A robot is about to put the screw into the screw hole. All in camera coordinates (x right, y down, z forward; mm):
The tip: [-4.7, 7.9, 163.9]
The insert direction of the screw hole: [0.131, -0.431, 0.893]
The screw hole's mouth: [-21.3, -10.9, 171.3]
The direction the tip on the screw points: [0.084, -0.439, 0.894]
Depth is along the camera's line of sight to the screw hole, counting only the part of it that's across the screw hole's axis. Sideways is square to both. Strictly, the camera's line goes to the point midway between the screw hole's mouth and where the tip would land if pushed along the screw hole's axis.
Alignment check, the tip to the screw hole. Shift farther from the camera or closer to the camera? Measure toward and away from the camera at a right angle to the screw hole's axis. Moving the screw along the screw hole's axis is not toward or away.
Closer
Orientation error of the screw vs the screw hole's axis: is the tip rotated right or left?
Left
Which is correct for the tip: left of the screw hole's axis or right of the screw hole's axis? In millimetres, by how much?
22.4 mm right
